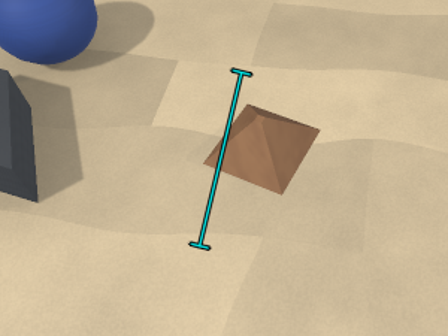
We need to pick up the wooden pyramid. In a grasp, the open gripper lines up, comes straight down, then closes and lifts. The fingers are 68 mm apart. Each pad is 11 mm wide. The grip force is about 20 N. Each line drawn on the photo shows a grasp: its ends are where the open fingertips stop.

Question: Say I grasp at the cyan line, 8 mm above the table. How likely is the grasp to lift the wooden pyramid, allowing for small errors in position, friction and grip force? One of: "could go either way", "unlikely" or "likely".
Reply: unlikely
